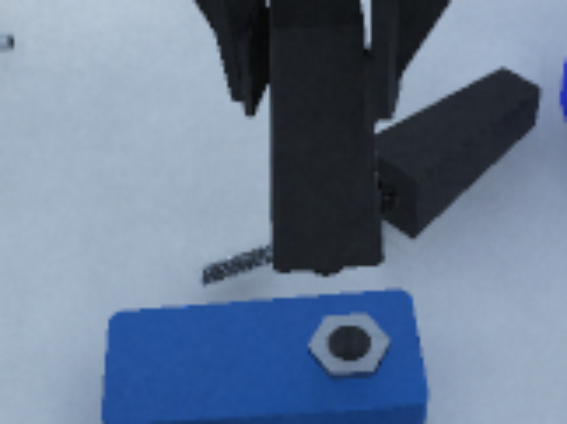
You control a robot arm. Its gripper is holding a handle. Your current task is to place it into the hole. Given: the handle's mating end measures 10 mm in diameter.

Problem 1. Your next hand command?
Shift the handle 4.9 mm to the right and 3.3 mm nearer to the camera. Then slide it straight in.
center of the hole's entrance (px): [349, 342]
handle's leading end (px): [326, 261]
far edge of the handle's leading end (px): [326, 245]
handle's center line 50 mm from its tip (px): [319, 87]
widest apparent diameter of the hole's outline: 45 px
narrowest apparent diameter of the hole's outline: 36 px
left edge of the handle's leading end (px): [305, 261]
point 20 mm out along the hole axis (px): [348, 291]
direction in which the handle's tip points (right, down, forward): [0.08, 0.63, 0.77]
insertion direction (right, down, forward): [0.08, 0.63, 0.77]
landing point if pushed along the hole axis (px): [329, 332]
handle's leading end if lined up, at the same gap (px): [348, 271]
